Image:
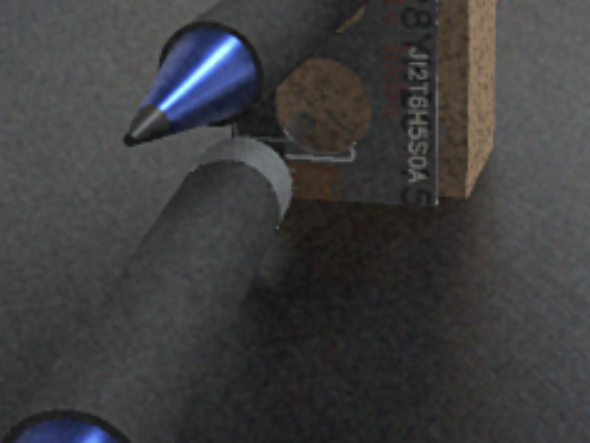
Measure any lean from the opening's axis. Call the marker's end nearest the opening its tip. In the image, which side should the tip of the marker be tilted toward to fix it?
Right
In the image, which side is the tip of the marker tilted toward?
Left
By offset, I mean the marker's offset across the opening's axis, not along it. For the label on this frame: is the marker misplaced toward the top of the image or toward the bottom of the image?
Top
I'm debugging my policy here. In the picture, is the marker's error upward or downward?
Upward
